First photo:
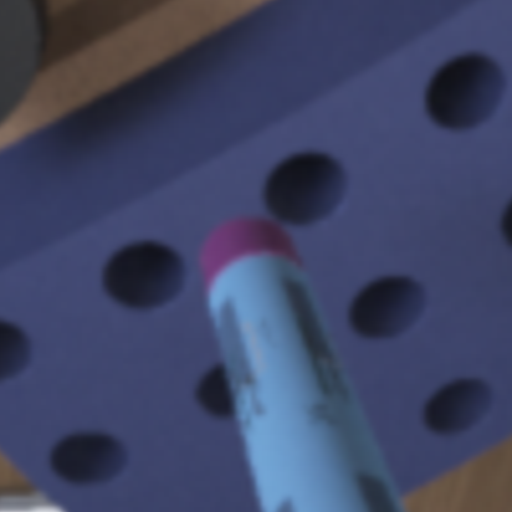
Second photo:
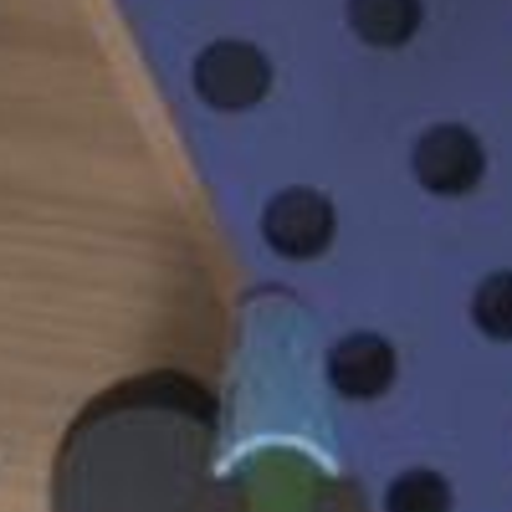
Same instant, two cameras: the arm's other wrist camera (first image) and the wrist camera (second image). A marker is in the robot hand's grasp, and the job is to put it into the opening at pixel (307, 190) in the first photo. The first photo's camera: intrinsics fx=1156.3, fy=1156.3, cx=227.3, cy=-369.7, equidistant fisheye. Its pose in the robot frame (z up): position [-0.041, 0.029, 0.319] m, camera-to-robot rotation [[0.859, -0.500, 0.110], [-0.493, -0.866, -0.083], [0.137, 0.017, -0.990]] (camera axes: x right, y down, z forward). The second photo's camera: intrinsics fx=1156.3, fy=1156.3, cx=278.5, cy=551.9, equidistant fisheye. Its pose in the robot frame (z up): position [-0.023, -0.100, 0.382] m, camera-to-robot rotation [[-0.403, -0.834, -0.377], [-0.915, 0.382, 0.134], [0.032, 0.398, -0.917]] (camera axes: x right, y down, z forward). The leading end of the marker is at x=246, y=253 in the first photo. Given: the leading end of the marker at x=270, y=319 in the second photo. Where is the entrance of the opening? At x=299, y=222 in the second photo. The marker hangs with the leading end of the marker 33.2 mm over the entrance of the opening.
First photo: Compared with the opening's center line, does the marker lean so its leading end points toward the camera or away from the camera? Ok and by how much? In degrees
Away, 1°
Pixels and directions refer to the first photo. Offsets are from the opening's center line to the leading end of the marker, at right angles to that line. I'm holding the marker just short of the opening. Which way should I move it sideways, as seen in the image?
Right.
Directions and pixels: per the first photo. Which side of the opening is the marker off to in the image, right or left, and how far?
Left, 15 mm
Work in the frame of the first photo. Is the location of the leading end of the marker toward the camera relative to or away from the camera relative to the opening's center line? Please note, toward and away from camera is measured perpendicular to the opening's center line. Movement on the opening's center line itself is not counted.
Toward
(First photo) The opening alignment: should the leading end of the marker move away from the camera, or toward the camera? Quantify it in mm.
Away, 11 mm
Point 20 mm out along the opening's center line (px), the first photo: x=327, y=236
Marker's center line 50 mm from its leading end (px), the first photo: x=301, y=418
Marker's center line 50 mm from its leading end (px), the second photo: x=272, y=377
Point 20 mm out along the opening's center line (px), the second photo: x=304, y=233
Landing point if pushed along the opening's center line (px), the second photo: x=267, y=291
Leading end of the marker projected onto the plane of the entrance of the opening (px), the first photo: x=222, y=171
